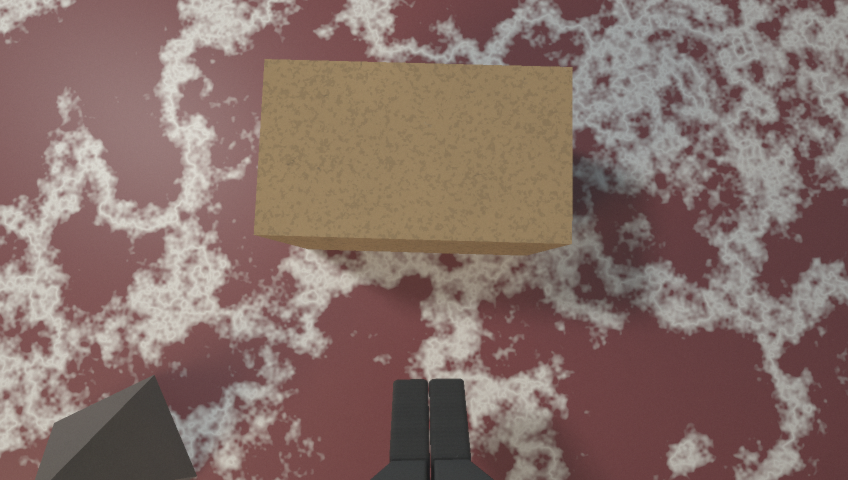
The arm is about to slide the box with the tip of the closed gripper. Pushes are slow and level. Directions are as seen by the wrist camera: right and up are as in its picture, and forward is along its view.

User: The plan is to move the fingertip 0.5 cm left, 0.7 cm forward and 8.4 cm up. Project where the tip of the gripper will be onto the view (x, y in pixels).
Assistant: [413, 126]

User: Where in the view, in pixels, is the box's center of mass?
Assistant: [417, 173]

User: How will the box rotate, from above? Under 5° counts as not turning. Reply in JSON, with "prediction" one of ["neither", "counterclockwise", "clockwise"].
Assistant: {"prediction": "neither"}
